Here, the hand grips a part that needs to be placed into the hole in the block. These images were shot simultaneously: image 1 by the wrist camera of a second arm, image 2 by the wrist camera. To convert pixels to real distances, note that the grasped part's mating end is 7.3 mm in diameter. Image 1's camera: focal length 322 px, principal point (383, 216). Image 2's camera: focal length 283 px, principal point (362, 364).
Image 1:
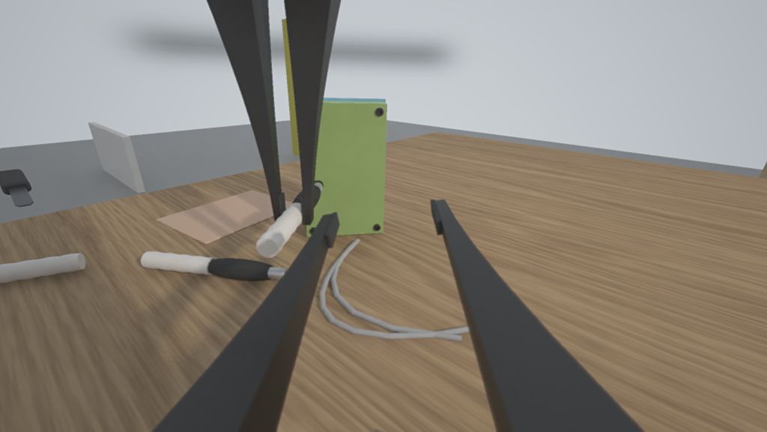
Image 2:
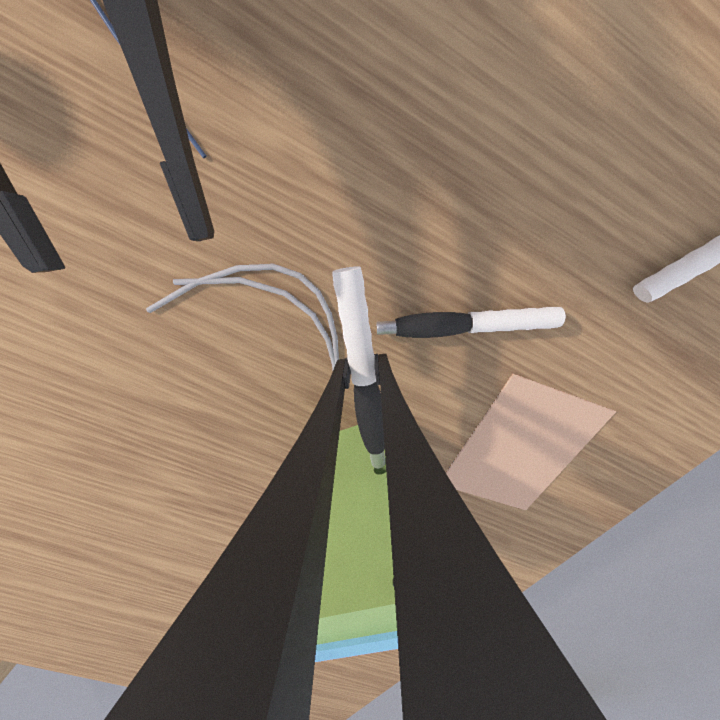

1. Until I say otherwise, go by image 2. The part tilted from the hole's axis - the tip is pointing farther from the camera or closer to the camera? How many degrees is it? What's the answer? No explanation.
5.3° farther
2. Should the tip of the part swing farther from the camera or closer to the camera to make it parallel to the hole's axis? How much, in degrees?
5.3° closer
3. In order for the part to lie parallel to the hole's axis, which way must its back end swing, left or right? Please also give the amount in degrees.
13.0° left
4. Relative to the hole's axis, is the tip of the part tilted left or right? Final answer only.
Left
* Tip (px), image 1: (318, 186)
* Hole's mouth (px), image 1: (318, 185)
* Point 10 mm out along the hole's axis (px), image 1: (317, 189)
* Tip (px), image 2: (378, 463)
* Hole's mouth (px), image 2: (381, 467)
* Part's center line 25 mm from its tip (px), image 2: (372, 424)
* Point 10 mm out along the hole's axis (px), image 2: (374, 454)
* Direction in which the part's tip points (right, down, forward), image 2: [0.15, 0.89, 0.43]
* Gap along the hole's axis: 3.8 mm
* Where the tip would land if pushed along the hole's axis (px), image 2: (381, 468)
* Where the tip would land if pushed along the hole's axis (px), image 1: (318, 185)
